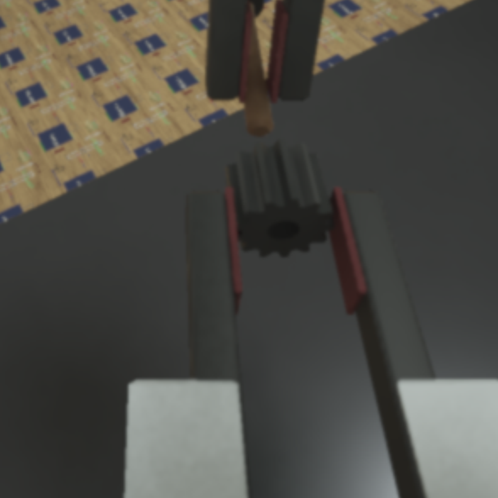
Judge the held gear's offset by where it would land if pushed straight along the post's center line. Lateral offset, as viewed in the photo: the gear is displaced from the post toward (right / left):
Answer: Right
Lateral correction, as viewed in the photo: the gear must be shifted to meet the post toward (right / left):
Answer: Left
